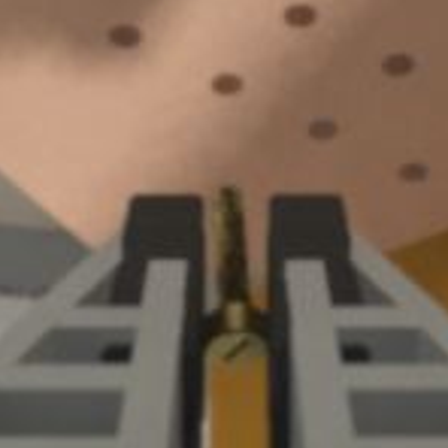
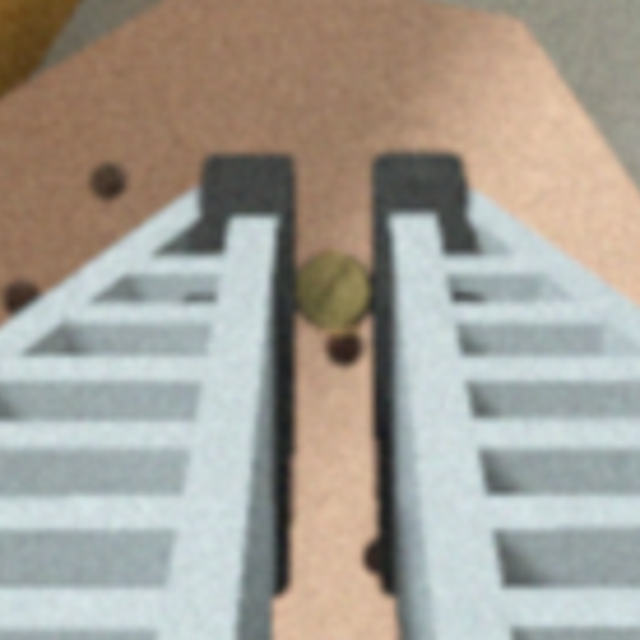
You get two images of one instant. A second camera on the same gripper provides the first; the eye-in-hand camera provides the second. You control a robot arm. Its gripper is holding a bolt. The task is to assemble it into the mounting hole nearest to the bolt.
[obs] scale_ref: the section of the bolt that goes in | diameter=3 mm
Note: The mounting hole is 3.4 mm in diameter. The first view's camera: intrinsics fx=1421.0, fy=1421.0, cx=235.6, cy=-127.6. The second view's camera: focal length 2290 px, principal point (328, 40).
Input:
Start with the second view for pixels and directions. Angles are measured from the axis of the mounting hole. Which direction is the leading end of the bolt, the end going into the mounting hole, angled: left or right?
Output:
right
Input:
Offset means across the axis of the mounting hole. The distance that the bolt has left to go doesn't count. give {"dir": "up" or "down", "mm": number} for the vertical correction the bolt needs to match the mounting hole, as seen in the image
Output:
{"dir": "down", "mm": 1}
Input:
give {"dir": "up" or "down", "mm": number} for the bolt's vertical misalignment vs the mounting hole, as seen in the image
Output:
{"dir": "up", "mm": 1}
